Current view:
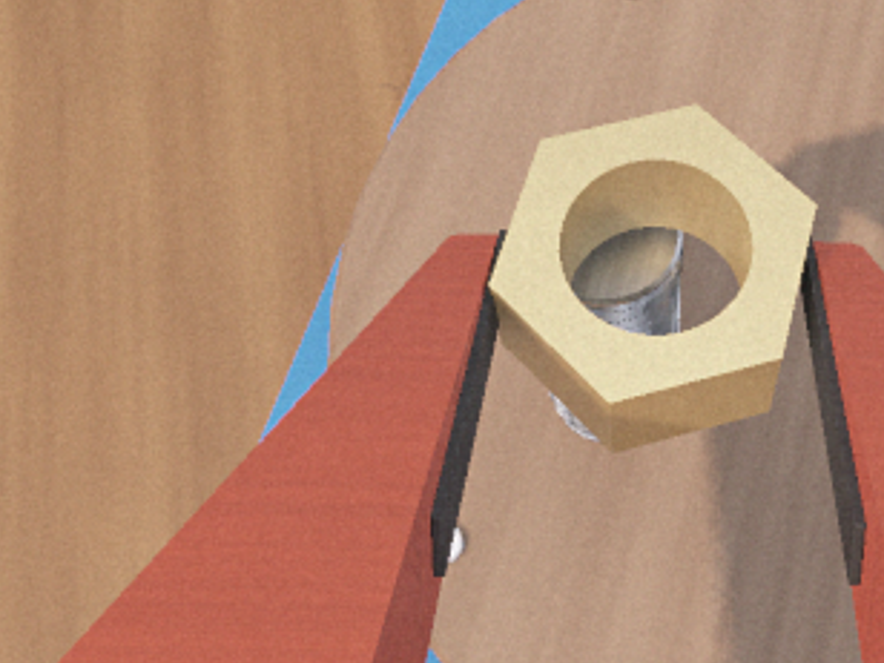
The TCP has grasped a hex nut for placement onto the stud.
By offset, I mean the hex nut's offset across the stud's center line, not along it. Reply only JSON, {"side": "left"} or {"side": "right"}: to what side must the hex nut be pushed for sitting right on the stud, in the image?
{"side": "left"}
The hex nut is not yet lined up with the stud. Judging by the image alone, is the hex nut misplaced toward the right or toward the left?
Toward the right
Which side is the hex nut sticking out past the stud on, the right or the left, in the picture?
right
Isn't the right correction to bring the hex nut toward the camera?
No
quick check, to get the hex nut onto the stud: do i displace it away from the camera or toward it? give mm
away from the camera, 9.0 mm
